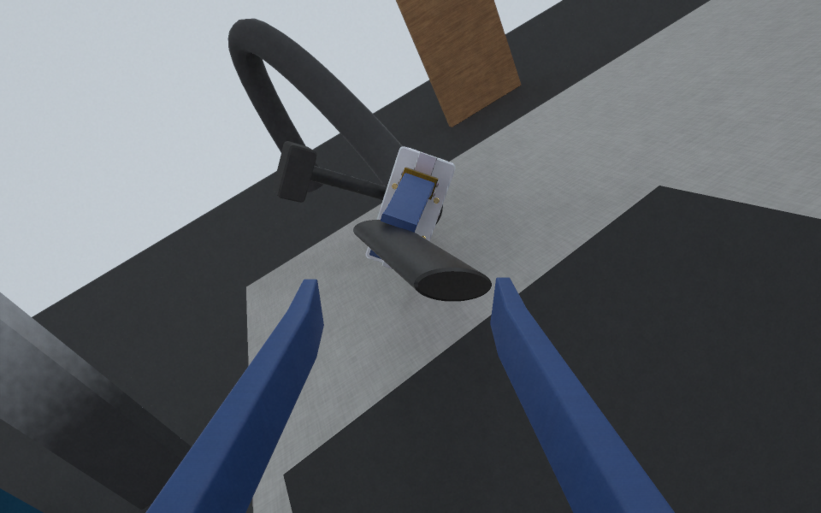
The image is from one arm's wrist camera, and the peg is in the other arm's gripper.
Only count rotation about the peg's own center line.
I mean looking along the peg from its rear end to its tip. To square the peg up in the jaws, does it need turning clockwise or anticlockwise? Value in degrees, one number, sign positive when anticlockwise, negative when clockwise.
+9

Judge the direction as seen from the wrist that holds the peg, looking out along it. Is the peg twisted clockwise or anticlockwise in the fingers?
clockwise

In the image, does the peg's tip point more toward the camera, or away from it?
toward
